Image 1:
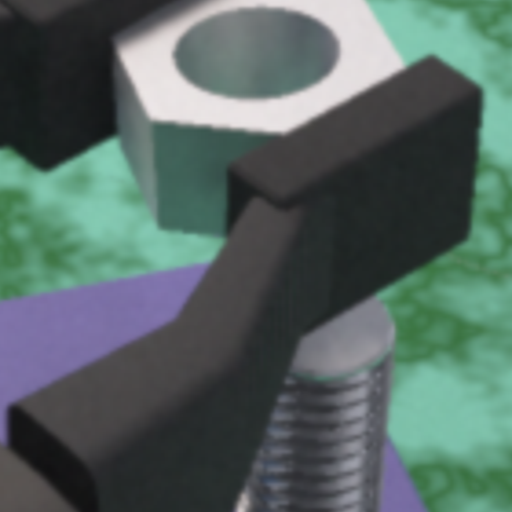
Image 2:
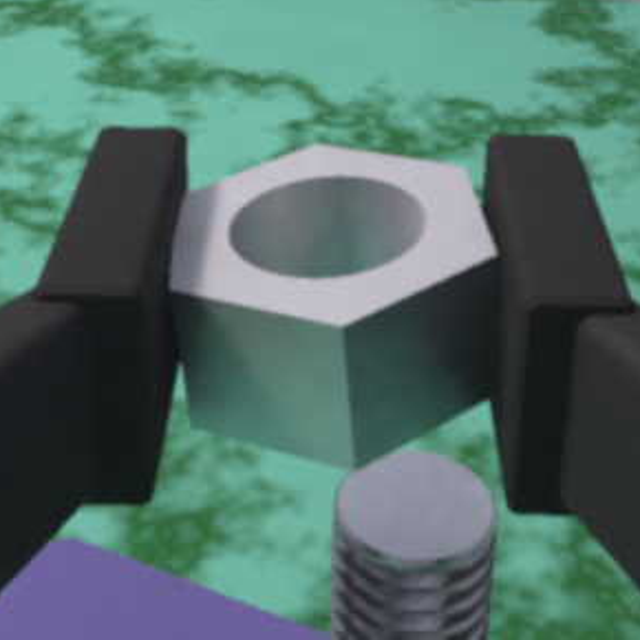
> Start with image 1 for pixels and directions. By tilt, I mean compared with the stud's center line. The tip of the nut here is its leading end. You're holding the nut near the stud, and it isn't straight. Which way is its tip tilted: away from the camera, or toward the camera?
toward
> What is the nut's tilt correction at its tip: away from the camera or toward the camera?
The tip needs 4° away from the camera.
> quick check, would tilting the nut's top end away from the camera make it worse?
yes
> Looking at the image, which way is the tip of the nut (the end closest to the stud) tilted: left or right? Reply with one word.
right
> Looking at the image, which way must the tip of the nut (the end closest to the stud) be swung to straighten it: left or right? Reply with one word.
left
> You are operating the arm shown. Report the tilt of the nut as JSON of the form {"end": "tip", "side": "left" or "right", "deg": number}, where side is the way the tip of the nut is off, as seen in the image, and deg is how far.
{"end": "tip", "side": "right", "deg": 4}
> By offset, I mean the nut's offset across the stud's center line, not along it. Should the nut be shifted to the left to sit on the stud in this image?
No
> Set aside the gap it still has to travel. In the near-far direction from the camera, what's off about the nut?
It's too far from the camera.
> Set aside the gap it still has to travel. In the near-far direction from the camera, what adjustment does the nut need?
Move it nearer the camera.
